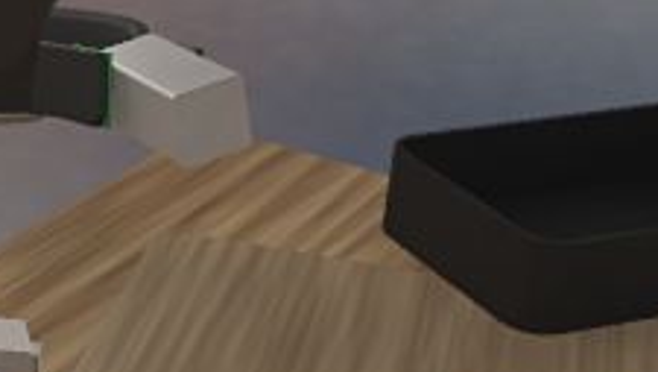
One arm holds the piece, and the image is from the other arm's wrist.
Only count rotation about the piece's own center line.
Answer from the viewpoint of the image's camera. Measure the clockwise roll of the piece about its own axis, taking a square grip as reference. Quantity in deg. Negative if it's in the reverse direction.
-16
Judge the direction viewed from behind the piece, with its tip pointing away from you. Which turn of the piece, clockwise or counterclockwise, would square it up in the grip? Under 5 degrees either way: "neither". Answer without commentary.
counterclockwise
